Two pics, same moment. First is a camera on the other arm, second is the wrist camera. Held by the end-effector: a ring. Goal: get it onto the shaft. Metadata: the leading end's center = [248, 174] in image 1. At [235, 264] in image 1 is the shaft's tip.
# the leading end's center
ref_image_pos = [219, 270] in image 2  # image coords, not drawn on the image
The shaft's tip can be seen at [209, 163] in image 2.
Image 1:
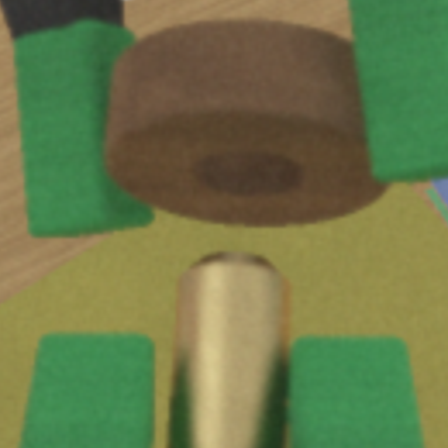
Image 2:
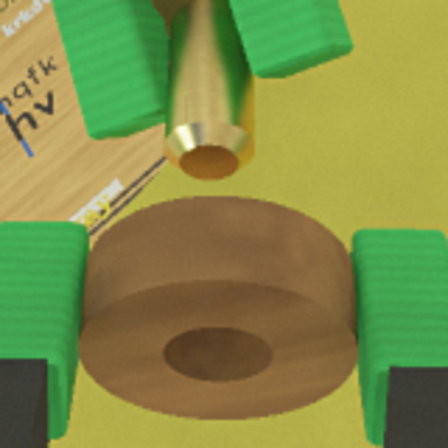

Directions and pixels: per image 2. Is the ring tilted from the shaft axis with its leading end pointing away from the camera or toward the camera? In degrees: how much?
0 deg
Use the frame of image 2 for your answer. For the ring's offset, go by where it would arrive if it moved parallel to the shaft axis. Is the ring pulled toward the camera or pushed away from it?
pushed
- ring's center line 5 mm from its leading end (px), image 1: [251, 117]
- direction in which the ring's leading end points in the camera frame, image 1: [-0.06, 0.81, -0.58]
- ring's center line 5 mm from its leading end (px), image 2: [218, 323]
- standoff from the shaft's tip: 9 mm
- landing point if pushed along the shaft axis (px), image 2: [221, 184]
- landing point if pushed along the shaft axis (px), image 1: [243, 281]
